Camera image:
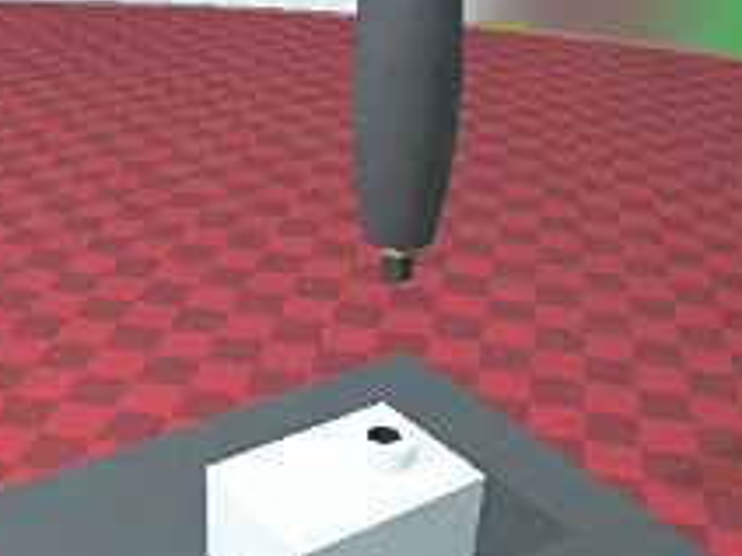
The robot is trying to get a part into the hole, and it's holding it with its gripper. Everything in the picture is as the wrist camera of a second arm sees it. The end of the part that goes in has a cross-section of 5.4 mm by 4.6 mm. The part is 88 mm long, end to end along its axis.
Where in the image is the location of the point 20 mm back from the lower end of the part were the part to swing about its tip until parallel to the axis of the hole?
[403, 145]
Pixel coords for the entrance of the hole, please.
[383, 434]
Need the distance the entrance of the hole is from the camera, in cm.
18.2 cm
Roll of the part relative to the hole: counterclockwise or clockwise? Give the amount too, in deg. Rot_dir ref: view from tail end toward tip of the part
Unclear from this view: probably between 24° clockwise and 20° counterclockwise. A closer look or another angle would help.
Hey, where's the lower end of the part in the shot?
[395, 276]
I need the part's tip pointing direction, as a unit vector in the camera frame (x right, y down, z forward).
[0.01, 0.85, 0.53]
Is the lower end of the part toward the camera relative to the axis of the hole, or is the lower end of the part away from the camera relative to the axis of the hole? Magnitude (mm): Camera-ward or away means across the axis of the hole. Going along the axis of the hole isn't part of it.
0.0 mm
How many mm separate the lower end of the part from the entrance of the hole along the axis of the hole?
27.5 mm
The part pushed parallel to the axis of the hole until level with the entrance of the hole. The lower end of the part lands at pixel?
[383, 434]
